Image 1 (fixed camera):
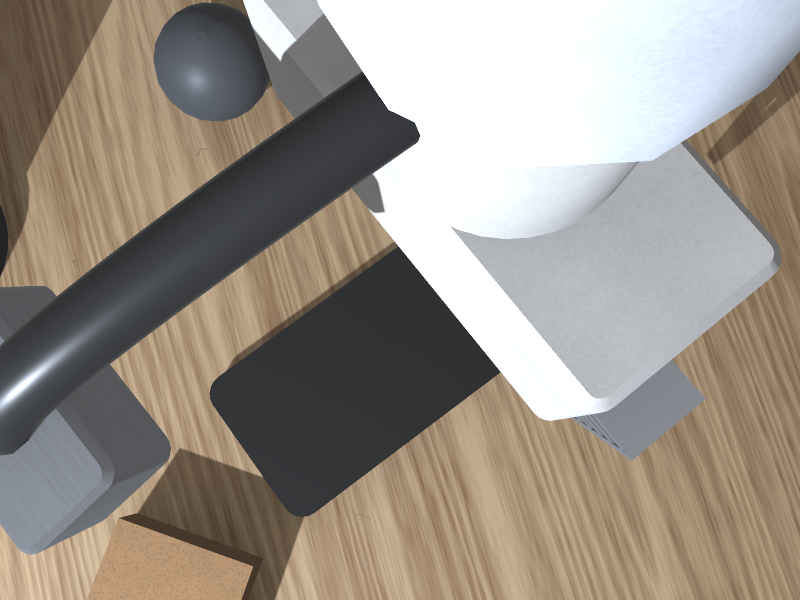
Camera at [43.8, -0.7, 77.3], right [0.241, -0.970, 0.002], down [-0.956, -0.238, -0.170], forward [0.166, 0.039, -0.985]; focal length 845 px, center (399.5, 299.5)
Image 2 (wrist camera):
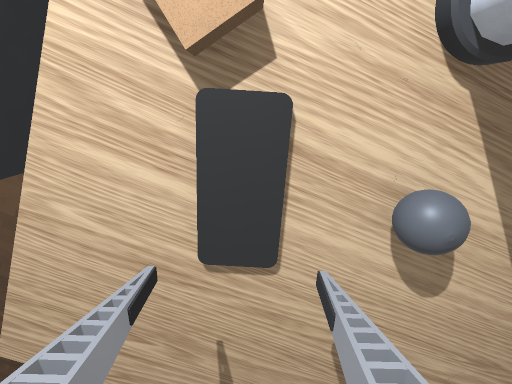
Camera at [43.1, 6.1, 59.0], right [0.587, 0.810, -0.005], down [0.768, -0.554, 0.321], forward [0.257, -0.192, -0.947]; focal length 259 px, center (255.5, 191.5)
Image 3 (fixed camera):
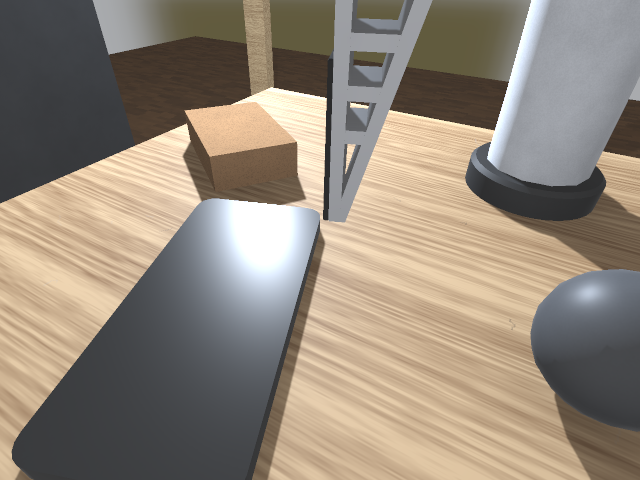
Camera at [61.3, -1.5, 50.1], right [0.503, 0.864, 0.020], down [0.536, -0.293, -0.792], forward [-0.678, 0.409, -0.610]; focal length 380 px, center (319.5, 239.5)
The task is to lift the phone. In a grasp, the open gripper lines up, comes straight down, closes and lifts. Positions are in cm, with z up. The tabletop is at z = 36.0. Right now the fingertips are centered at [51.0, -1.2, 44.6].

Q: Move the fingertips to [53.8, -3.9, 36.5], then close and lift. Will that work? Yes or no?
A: Yes

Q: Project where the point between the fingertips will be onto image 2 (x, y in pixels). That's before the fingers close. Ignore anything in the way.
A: [238, 257]

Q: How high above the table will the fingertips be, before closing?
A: 0.5 cm
